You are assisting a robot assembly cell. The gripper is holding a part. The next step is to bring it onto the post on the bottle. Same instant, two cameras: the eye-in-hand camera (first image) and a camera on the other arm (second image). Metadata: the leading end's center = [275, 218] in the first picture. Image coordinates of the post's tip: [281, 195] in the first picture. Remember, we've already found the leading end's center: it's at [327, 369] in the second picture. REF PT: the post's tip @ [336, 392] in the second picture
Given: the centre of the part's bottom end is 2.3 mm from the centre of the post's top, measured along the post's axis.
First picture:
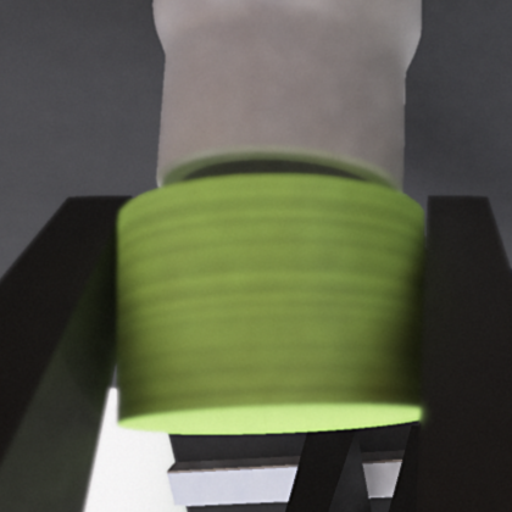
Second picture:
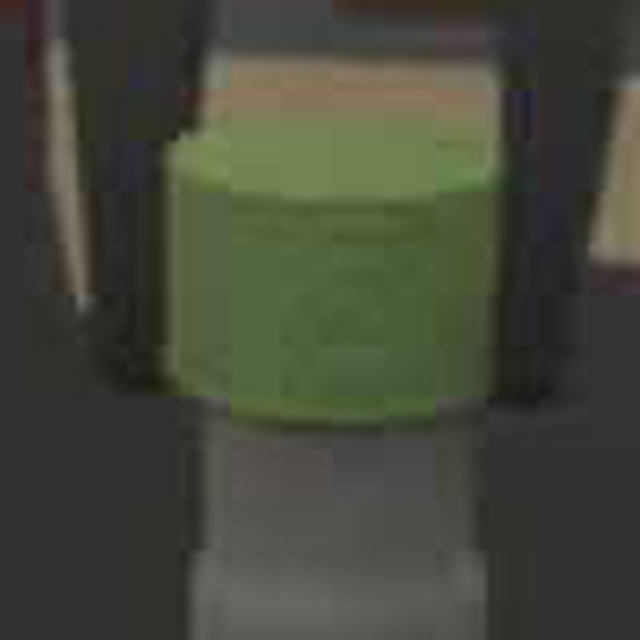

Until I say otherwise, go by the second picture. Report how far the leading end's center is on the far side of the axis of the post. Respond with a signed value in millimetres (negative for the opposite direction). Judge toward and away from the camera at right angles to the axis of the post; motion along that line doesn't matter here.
-0.5
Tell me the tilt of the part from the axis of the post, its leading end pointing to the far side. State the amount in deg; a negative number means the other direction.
+3.2
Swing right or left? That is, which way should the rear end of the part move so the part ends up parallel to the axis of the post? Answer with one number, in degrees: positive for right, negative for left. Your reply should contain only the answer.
-2.6
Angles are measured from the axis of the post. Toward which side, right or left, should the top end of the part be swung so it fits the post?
left
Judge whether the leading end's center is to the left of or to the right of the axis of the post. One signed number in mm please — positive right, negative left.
-0.7
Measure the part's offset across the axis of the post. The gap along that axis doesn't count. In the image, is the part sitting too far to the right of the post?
No
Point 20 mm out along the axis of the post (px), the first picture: [272, 396]
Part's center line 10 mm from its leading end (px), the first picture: [276, 317]
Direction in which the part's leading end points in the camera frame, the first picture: [-0.05, -0.98, 0.21]
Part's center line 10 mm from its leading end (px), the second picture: [331, 263]
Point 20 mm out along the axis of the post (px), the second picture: [332, 176]
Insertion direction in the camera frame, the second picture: [0.03, 0.98, 0.21]
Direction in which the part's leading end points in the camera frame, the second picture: [-0.01, 0.96, 0.27]
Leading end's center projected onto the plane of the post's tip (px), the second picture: [327, 393]
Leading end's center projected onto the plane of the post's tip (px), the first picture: [276, 196]
